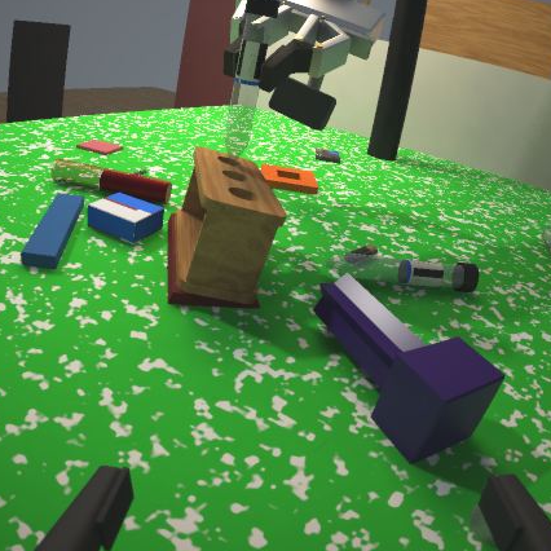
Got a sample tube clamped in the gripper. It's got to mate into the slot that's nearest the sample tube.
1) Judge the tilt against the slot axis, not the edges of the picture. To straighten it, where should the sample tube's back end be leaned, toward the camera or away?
It should be leaned away from the camera.
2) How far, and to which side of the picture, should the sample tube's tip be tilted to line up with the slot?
7.5° to the left
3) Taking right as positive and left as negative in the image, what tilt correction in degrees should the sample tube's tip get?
-7.5°
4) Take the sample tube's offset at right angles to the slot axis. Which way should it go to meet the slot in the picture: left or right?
Left
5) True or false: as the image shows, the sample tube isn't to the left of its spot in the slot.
True
